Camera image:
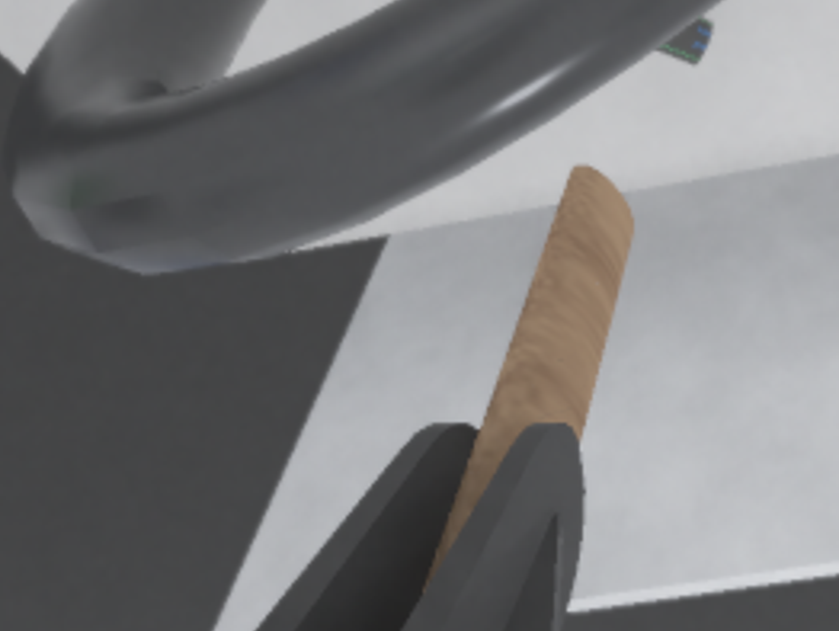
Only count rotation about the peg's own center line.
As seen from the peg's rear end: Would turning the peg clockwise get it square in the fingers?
Yes
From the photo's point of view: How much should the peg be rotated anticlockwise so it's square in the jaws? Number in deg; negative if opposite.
-12
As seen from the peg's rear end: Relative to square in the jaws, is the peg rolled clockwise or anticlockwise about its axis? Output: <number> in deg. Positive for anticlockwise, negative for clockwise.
+12
